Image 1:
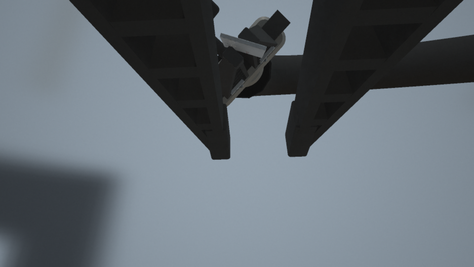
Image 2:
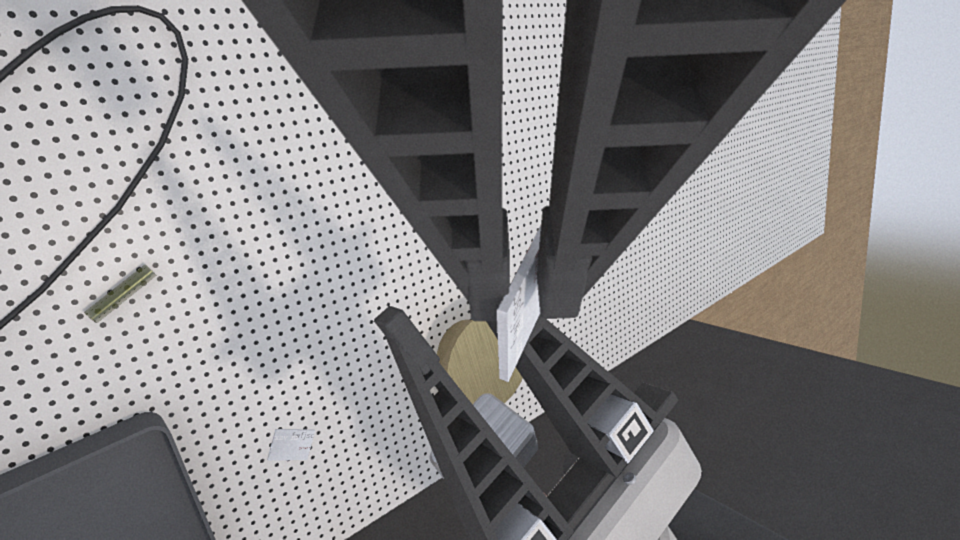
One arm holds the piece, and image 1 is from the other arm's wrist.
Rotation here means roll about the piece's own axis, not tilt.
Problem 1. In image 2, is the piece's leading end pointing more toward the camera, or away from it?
Away
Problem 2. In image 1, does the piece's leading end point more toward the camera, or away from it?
Toward
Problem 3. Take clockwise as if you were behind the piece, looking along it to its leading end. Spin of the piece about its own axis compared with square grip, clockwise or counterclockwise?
Clockwise
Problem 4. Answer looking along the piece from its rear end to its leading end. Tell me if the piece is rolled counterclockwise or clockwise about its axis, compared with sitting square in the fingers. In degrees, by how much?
Clockwise, 26°
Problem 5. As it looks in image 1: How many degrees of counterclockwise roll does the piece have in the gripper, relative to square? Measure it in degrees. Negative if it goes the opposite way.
26
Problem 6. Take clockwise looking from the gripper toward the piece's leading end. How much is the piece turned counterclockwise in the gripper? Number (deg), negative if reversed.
-26
